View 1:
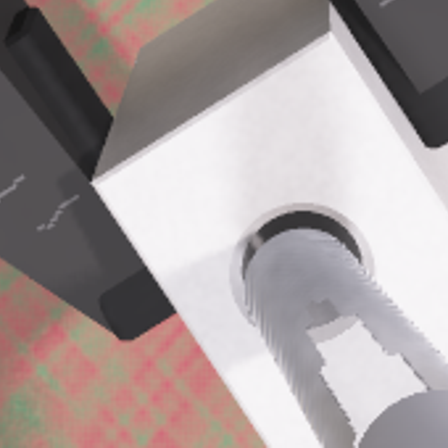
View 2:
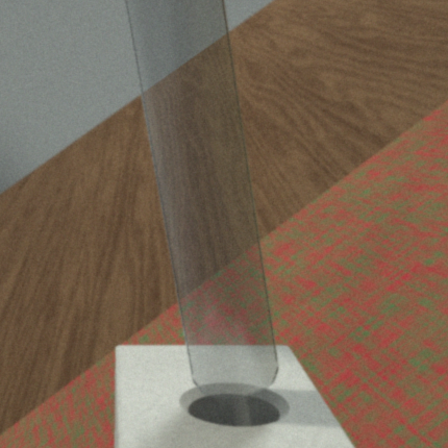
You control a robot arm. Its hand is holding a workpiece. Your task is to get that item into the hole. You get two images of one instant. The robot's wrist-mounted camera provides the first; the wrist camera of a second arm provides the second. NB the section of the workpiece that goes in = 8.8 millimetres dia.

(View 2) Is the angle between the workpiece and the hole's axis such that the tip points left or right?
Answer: right

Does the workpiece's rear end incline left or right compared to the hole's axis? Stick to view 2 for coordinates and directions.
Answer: left

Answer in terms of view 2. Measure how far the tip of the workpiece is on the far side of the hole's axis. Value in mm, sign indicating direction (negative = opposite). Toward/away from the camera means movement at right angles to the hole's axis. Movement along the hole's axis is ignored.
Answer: 0.0

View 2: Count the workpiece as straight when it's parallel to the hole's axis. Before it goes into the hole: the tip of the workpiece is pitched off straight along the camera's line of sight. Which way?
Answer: Away from the lens

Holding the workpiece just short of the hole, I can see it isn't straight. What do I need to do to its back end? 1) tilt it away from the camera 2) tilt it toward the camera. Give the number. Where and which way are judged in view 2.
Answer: 1
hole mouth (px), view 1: [302, 274]
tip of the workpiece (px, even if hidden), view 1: [300, 285]
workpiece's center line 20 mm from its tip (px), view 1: [343, 346]
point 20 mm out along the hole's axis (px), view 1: [301, 374]
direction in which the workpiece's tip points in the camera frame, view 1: [-0.16, 0.04, 0.99]
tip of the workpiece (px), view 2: [236, 380]
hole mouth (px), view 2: [234, 403]
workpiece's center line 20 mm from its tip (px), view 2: [205, 188]
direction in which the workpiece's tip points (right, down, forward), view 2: [0.18, 0.95, 0.24]
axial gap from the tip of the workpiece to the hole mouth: 2.4 mm
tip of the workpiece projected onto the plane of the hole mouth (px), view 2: [235, 403]
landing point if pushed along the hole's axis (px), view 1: [300, 274]

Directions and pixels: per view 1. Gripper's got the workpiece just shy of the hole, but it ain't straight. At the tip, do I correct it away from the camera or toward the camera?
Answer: Toward

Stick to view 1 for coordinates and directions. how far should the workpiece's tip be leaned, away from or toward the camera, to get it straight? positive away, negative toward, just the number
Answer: -8°
